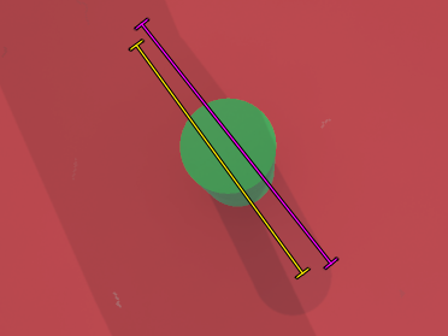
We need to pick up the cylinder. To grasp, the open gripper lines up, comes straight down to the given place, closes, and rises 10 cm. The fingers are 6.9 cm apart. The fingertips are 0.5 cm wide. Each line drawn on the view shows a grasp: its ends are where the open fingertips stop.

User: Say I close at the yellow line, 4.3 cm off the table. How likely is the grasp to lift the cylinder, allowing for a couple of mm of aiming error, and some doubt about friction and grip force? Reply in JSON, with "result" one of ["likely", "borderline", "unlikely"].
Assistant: {"result": "likely"}
